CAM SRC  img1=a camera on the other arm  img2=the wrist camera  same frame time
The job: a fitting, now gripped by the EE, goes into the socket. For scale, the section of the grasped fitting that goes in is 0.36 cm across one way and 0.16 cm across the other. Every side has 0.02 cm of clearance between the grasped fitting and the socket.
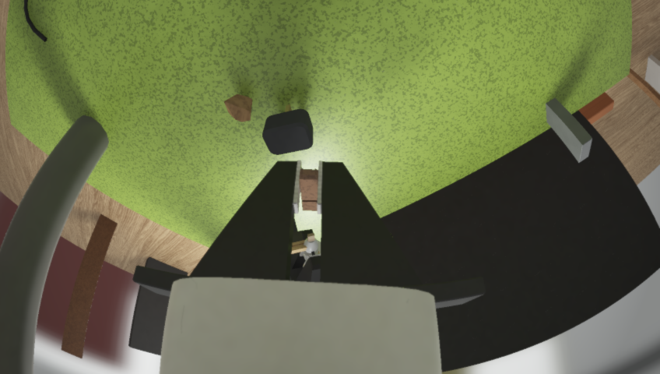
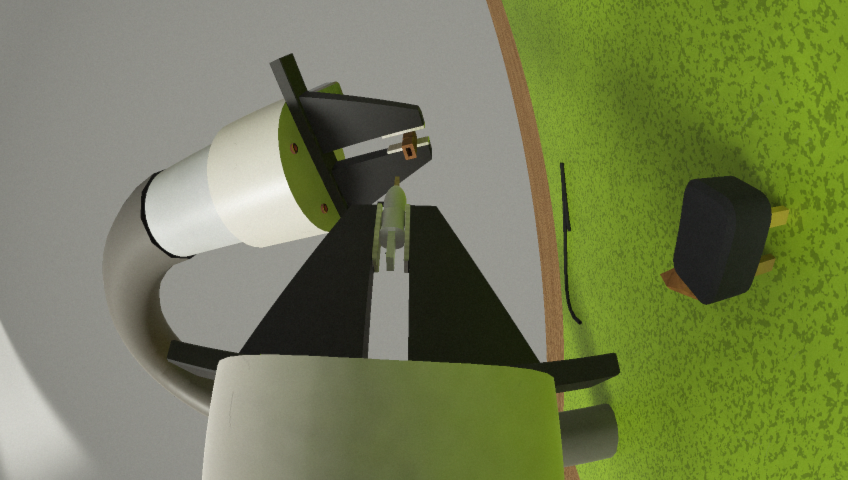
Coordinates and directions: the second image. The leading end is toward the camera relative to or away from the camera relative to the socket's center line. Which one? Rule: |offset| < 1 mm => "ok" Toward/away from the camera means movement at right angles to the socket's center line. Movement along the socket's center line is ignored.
Away

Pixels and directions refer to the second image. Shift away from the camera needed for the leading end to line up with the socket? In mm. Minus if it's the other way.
-1.5

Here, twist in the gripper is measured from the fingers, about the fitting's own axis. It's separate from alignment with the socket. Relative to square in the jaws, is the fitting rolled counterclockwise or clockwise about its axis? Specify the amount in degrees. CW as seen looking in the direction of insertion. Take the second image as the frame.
Unclear from this view: probably between 16 deg clockwise and 13 deg counterclockwise. I'd look again from closer, or from another side.

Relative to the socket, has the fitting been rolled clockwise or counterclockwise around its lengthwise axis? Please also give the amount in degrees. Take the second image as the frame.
Unclear from this view: probably between 29 deg clockwise and 1 deg counterclockwise. A closer look or another angle would help.

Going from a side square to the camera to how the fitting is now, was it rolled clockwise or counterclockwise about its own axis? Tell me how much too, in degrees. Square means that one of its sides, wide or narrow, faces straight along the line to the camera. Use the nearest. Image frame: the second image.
Can't tell exactly from this view: somewhere between 7 deg clockwise and 24 deg counterclockwise. I'd look again from closer, or from another side.

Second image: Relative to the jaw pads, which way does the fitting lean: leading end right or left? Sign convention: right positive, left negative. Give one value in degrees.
0

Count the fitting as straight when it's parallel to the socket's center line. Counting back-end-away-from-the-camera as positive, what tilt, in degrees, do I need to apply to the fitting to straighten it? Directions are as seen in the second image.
-2 degrees

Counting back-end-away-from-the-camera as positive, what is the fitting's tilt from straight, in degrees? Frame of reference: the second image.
2 degrees

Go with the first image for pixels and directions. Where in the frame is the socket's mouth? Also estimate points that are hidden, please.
(310, 206)

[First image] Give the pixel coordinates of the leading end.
(311, 234)

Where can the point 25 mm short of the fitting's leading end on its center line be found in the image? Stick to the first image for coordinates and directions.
(310, 251)

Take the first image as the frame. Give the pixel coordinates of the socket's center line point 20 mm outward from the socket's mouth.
(311, 226)

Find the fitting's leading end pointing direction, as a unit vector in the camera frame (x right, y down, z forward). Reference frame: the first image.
[0.07, -0.60, -0.80]

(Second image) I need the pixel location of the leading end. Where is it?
(397, 180)

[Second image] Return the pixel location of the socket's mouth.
(409, 151)

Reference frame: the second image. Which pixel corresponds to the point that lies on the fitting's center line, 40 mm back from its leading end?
(390, 259)

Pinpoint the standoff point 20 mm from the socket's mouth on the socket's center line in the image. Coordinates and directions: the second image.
(407, 174)

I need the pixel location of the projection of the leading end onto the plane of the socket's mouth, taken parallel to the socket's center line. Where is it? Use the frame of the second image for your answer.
(400, 154)

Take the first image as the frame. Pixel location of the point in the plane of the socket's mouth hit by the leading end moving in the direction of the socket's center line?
(309, 213)

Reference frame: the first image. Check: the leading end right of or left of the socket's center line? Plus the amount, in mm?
Left, 0.5 mm

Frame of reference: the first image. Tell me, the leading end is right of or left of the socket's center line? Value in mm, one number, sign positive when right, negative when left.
-0.5
